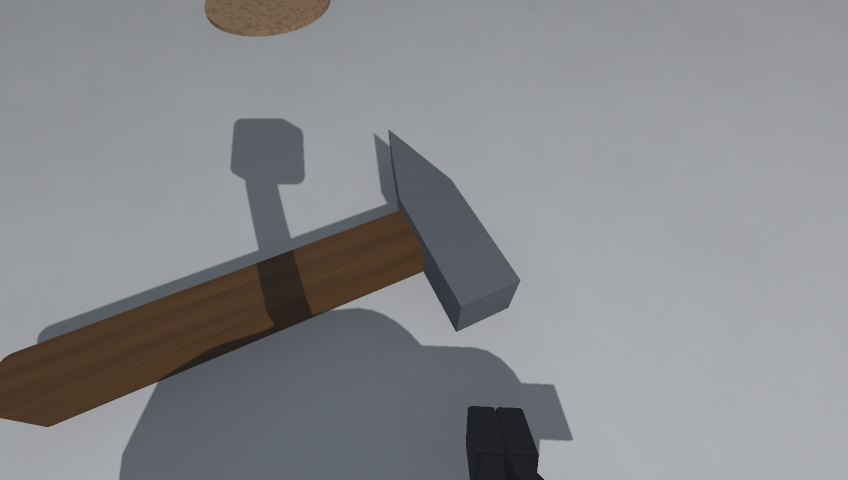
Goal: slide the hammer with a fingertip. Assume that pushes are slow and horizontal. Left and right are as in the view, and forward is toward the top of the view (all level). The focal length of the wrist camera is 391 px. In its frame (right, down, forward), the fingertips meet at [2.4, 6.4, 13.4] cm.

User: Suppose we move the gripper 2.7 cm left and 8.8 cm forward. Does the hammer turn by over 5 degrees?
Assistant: No.

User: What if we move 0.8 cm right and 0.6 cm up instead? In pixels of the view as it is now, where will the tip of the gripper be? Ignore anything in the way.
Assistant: [519, 424]

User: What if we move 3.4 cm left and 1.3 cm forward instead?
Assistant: [396, 387]

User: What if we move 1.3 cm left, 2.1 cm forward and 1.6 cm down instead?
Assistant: [450, 376]
